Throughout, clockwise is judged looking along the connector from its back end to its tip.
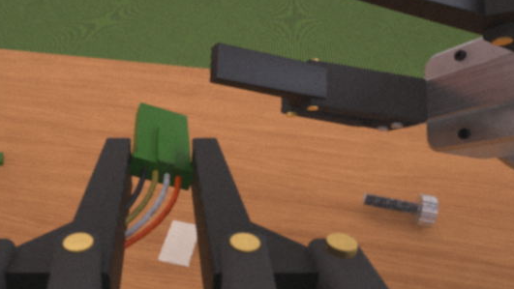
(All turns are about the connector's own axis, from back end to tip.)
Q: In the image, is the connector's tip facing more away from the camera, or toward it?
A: away
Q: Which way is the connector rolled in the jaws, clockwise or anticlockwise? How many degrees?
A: 19° clockwise
